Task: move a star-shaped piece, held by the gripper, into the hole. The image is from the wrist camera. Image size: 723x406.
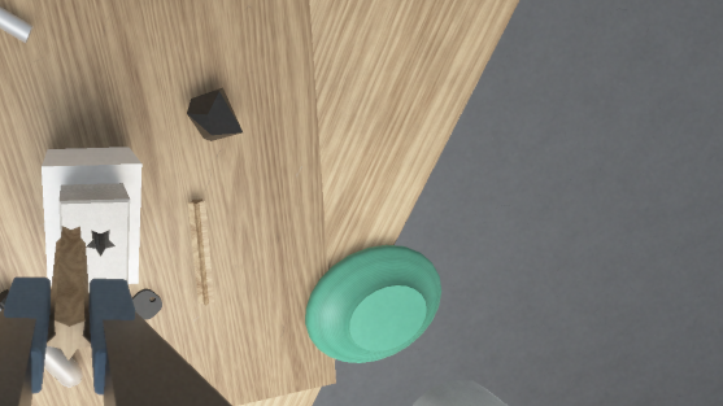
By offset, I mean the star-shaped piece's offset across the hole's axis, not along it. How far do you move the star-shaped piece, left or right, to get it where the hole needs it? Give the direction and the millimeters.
11 mm right
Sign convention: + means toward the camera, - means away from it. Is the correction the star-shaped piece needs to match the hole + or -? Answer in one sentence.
The correction is -.
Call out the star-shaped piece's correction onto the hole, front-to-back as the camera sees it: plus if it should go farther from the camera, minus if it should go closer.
+16 mm
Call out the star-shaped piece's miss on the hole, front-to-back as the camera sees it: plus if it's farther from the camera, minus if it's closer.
-16 mm
